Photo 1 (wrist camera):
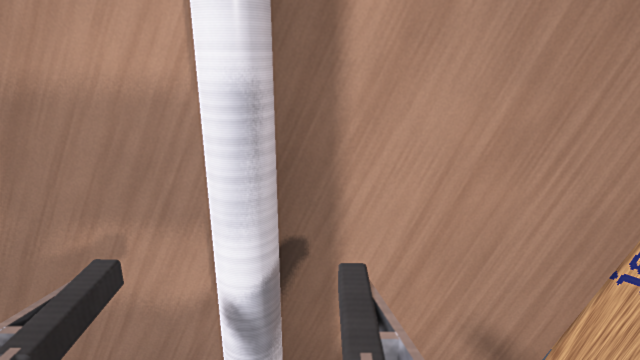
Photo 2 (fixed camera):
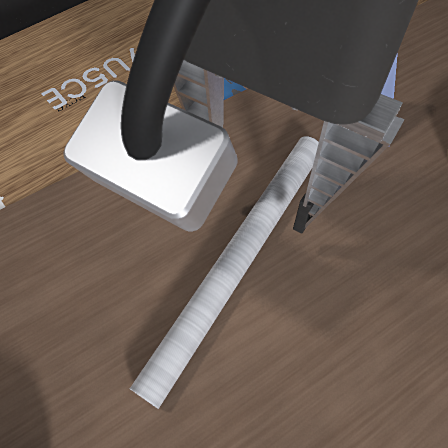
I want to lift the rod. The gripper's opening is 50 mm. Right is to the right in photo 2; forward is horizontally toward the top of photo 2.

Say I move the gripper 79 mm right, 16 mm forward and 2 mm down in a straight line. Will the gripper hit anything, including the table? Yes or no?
No
